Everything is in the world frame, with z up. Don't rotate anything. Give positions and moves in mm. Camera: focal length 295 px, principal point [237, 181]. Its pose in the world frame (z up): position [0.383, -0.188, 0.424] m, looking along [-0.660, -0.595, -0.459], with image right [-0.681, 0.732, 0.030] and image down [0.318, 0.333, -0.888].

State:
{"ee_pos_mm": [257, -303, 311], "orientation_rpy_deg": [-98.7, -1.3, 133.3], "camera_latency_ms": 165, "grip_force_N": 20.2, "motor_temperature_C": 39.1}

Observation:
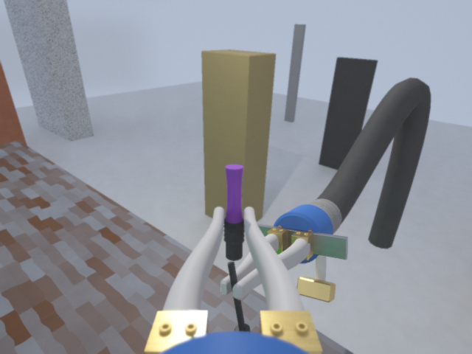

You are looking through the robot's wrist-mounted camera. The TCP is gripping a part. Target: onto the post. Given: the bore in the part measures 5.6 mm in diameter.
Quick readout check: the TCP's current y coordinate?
-303
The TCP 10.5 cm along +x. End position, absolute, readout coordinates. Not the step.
[362, -303, 311]
